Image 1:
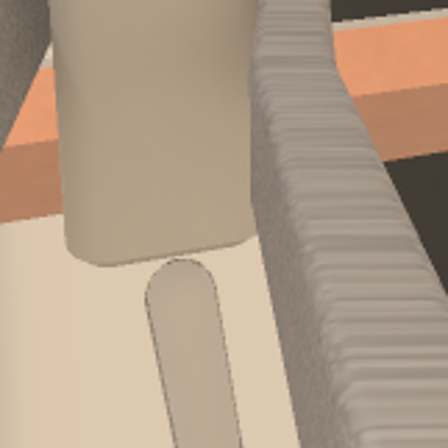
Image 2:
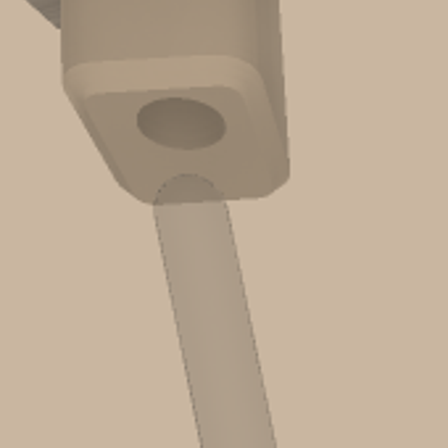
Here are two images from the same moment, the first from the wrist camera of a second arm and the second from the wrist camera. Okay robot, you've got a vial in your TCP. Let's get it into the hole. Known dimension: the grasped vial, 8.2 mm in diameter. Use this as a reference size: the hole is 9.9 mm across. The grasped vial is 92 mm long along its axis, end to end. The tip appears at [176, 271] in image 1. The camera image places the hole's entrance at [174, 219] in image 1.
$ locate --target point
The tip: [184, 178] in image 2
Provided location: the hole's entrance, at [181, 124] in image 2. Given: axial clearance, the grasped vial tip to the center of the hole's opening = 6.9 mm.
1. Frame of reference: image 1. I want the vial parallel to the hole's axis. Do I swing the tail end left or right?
Left
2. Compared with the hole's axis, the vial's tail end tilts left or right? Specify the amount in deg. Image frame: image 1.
Right, 6°
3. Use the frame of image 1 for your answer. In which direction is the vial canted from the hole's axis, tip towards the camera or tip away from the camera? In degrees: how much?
Towards, 9°
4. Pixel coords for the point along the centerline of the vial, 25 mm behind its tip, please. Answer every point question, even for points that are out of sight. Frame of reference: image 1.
[203, 416]
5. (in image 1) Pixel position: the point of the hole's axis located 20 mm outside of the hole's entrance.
[179, 366]
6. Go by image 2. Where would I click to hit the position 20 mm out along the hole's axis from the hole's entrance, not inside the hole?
[188, 283]
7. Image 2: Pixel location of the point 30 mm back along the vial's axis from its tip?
[235, 432]
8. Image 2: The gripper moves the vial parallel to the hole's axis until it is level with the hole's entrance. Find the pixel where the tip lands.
[182, 124]
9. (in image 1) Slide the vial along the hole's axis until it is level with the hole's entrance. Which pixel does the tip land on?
[174, 219]
